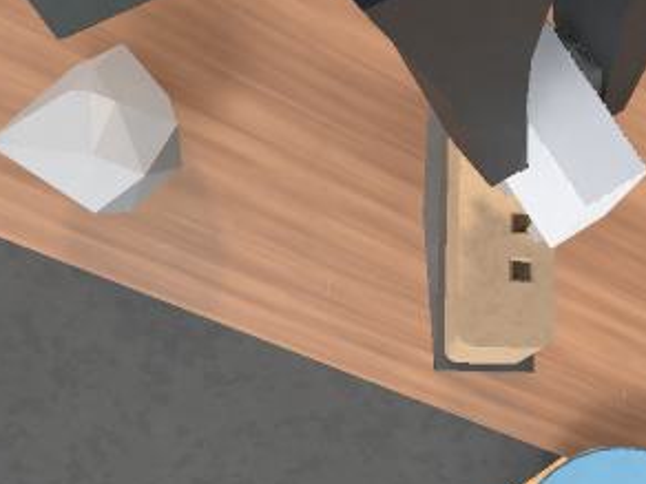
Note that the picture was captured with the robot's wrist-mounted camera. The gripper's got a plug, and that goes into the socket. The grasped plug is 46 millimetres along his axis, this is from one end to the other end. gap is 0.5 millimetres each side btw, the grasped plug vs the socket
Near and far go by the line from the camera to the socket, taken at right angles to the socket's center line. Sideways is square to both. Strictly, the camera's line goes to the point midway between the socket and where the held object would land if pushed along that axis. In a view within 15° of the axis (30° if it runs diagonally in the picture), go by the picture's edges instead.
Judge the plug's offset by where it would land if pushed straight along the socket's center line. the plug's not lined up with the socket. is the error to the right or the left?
to the left
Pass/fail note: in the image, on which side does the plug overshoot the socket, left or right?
Left
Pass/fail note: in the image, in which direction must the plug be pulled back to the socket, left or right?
Right
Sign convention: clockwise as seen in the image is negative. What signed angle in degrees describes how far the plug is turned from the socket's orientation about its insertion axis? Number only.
34
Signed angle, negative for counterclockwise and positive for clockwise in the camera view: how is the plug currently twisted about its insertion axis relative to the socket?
-34°
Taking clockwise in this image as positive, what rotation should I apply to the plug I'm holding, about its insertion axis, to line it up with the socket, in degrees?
+34°
